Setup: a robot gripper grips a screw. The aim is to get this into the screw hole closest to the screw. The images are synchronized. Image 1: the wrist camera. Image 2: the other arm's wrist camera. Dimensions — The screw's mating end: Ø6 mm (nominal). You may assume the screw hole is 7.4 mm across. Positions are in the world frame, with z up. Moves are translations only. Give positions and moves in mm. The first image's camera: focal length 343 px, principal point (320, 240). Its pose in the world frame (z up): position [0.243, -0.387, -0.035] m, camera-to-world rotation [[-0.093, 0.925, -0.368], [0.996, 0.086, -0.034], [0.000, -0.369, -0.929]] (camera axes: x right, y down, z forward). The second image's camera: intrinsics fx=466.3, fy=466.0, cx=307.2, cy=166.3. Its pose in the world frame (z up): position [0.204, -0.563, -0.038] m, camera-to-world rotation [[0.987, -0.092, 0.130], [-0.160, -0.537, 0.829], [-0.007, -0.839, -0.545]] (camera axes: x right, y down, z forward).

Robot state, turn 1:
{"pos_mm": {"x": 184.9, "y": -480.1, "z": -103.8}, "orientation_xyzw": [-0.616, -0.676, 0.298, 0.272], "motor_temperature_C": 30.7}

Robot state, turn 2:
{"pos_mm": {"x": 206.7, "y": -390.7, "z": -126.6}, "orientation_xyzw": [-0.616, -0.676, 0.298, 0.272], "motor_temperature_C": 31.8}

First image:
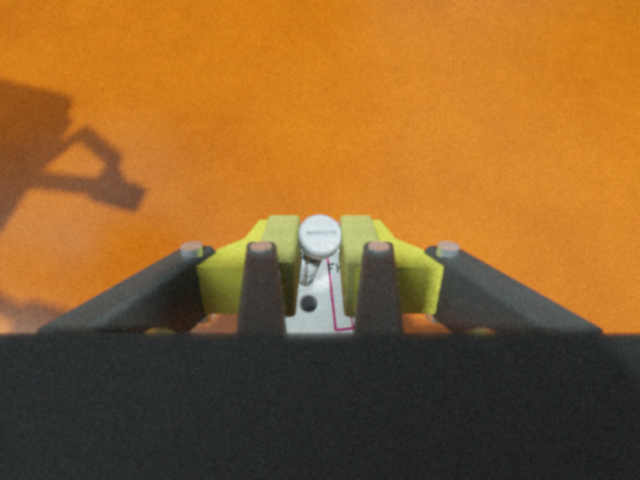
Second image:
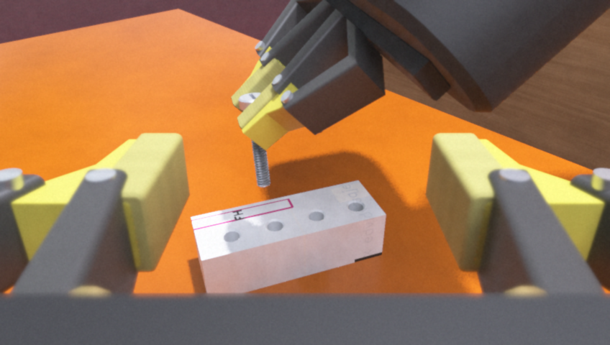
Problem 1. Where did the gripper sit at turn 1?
{"x": 184.9, "y": -480.1, "z": -103.8}
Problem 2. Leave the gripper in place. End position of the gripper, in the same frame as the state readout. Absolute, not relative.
{"x": 206.7, "y": -390.7, "z": -126.6}
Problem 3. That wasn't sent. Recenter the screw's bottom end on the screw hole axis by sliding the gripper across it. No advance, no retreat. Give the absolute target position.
{"x": 210.6, "y": -389.7, "z": -126.6}
